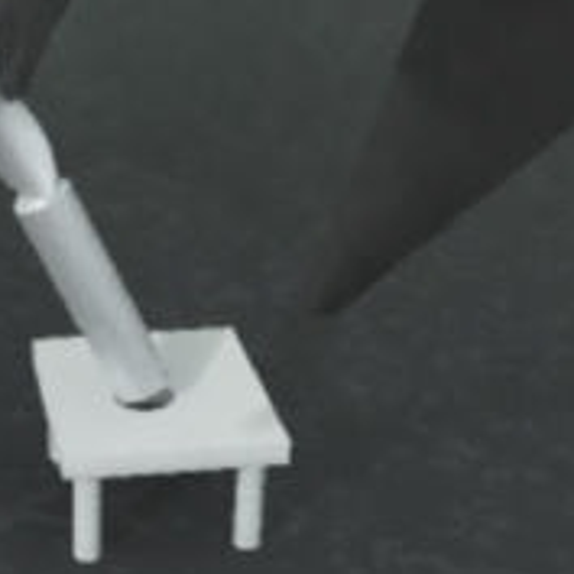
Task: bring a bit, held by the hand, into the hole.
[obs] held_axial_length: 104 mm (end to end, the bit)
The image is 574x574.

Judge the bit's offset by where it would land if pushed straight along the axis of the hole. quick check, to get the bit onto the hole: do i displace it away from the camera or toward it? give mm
away from the camera, 2.3 mm
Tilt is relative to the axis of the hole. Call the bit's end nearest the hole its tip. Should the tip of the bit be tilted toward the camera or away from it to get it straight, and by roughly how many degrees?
Toward the camera, 2.9°
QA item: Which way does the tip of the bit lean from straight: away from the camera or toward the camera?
The tip leans 2.9° away from the camera.
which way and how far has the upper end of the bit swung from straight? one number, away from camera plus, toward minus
-2.9°
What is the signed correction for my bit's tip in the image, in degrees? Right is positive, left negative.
-25.9°
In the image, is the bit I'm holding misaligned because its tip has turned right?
Yes
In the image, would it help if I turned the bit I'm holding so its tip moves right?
No
